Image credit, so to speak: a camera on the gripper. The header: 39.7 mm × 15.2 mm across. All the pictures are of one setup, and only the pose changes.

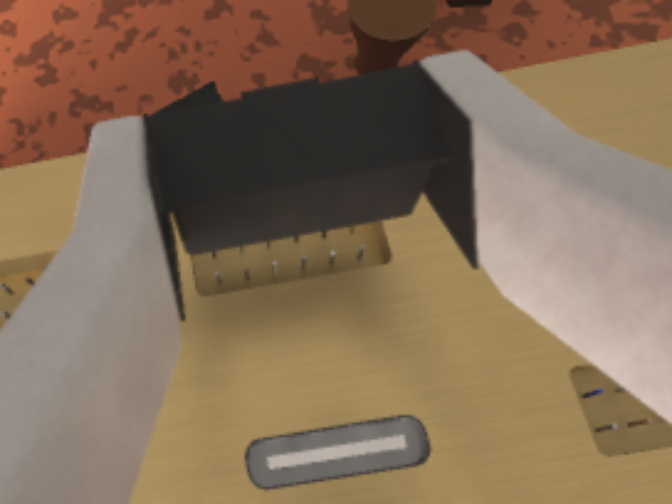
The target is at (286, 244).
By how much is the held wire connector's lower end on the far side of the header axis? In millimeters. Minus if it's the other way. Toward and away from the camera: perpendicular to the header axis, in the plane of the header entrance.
0.0
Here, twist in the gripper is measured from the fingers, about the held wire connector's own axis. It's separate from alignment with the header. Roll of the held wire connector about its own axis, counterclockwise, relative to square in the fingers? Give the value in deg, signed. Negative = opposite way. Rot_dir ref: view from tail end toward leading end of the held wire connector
0
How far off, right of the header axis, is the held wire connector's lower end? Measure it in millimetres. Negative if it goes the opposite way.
0.0
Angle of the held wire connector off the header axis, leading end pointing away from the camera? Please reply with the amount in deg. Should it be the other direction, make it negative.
0

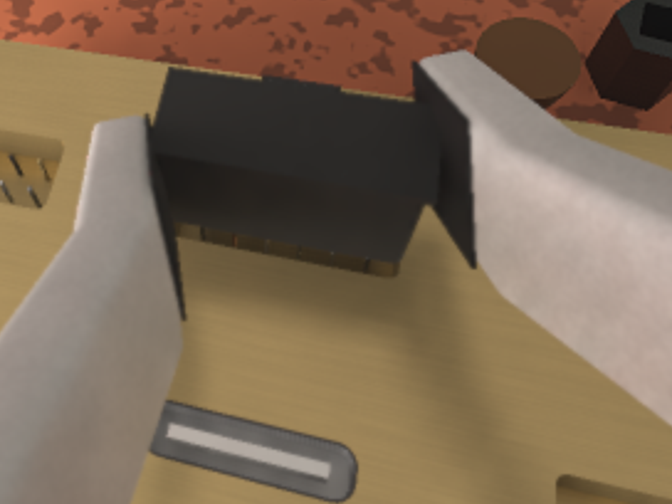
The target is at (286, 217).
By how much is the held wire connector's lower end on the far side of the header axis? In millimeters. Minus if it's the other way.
-0.2
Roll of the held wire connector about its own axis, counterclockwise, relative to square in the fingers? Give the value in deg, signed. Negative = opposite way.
-22
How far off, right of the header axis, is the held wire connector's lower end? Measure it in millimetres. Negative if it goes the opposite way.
-0.1
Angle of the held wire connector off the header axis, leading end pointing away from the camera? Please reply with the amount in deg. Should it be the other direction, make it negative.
0

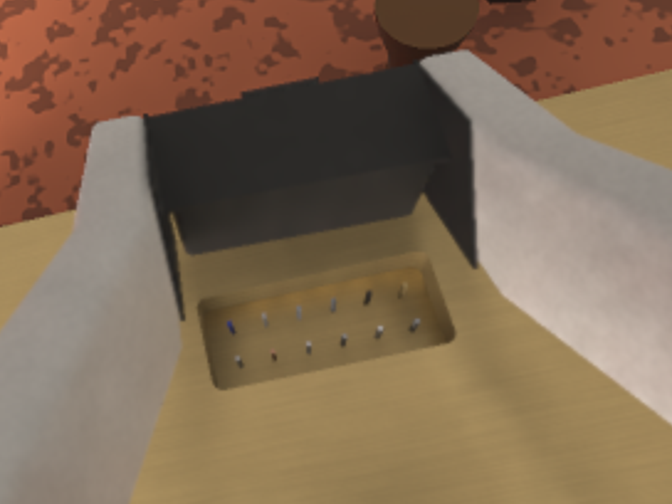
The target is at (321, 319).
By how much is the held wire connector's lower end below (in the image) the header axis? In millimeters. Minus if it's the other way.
-20.3
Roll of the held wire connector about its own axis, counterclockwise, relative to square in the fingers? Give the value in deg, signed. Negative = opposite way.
0
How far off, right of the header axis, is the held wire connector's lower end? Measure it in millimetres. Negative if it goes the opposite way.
-3.3
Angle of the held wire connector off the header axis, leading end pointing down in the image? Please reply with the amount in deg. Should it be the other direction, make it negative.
0

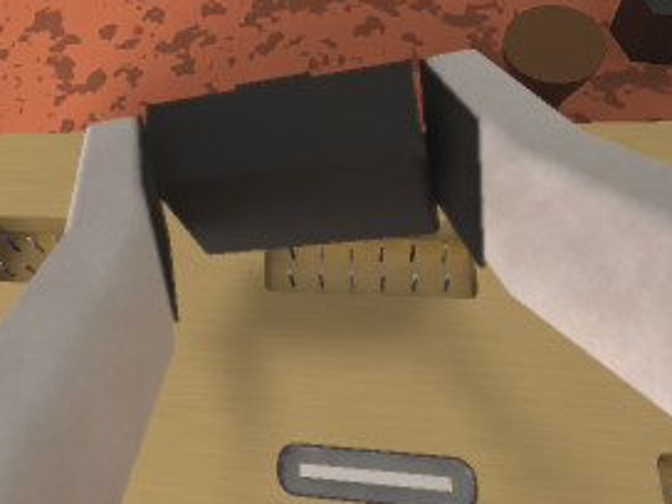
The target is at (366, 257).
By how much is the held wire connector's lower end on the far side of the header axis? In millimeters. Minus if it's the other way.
-0.5
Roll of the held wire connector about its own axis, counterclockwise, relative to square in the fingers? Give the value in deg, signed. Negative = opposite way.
-12
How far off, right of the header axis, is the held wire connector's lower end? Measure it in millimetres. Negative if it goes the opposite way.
-8.3
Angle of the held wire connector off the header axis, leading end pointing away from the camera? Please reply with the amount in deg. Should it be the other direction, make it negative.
-6

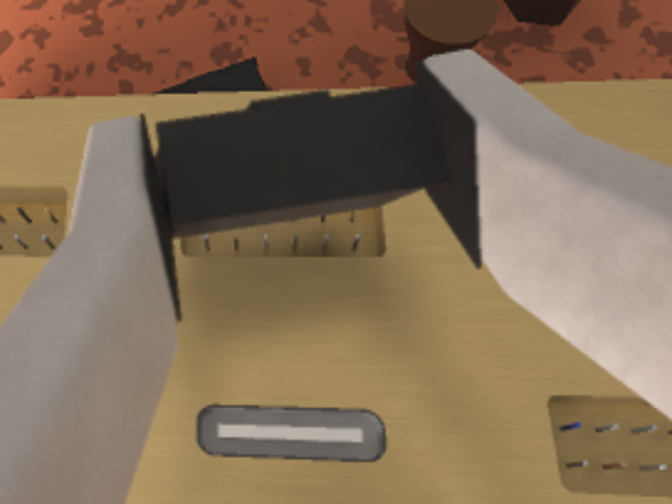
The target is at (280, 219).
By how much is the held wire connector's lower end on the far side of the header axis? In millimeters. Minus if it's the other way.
-0.6
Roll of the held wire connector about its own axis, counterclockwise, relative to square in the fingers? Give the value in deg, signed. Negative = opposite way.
-1
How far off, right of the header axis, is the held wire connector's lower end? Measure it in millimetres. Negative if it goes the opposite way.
-2.3
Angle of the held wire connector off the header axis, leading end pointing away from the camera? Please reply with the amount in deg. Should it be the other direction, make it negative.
10

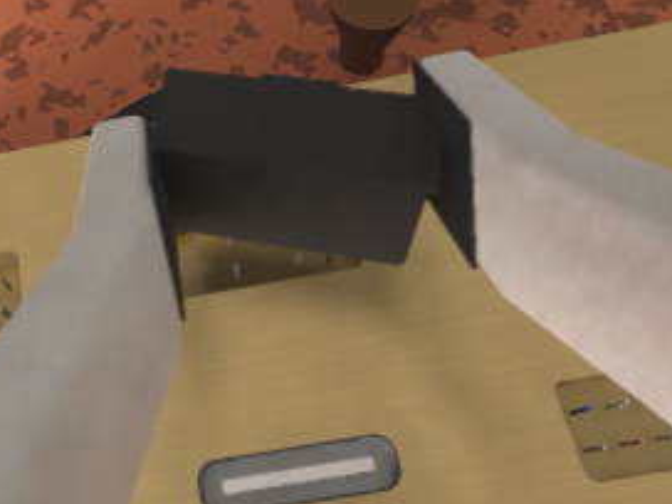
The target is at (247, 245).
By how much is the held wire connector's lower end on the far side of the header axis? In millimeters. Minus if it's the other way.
2.1
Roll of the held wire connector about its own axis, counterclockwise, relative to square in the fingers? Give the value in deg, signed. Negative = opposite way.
-20
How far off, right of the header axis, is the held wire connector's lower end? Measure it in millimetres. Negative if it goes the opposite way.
7.2
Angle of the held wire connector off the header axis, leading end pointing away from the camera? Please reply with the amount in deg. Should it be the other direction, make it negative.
-10

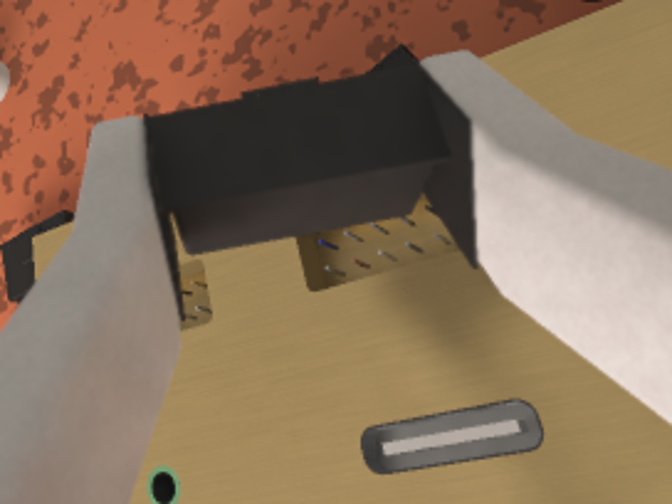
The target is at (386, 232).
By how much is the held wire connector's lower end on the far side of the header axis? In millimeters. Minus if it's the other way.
1.9
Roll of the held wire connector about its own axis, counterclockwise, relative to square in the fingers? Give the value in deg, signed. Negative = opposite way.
0
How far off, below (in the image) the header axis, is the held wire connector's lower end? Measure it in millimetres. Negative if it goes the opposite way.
2.1
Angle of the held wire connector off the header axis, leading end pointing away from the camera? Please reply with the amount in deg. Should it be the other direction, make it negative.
22

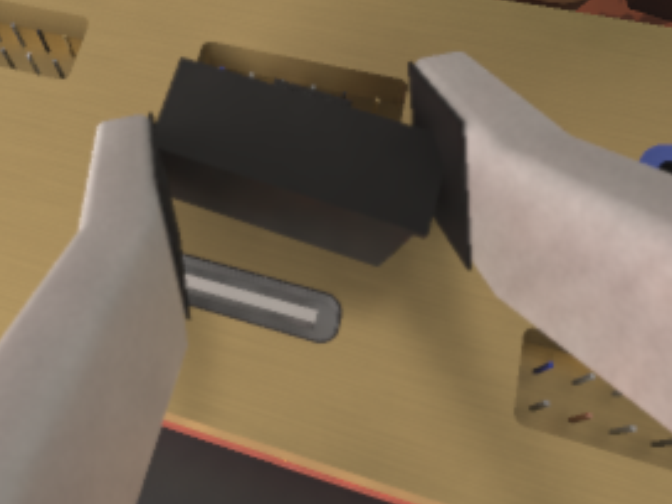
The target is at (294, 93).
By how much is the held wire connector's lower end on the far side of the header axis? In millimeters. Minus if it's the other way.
-21.4
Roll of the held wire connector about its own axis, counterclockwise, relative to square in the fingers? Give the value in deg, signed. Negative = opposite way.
-29
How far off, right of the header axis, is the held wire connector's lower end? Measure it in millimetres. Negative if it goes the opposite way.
-1.8
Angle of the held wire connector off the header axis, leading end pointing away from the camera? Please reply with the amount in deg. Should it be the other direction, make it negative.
3
